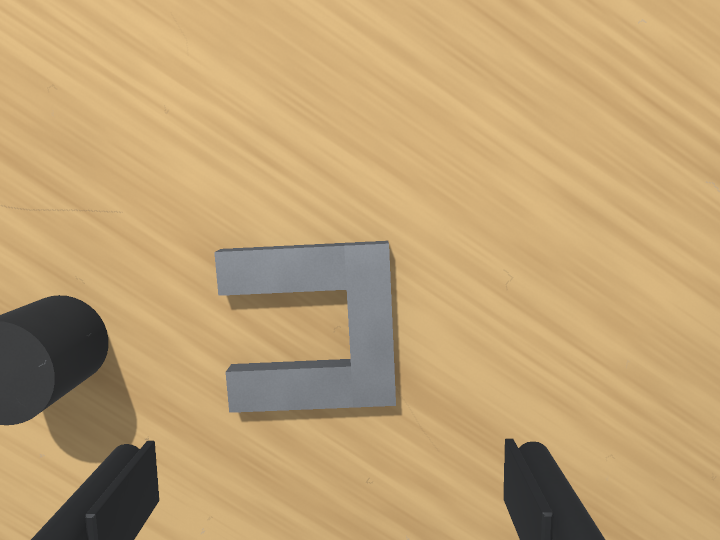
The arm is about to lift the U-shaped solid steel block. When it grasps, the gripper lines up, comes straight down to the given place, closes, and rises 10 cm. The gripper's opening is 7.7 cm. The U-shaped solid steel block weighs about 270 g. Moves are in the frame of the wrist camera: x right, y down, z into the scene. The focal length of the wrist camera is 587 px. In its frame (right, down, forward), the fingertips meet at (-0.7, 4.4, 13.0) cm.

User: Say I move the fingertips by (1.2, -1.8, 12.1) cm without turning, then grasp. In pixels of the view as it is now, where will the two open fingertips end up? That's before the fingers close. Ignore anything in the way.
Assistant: (283, 331) and (462, 329)

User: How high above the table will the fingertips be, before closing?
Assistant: 0.6 cm

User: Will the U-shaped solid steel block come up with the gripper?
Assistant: Yes

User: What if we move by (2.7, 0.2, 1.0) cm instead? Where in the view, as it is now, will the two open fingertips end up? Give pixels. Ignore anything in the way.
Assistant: (285, 463) and (607, 461)

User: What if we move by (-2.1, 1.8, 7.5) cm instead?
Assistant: (171, 449) and (390, 447)

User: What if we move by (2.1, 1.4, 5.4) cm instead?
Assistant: (284, 456) and (529, 455)

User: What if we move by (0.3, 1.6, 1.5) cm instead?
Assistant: (191, 513) and (502, 511)

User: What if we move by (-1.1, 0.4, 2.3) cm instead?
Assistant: (145, 454) and (439, 453)

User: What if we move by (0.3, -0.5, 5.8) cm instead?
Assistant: (229, 394) and (468, 392)

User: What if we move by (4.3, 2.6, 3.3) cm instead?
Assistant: (353, 523) and (630, 523)
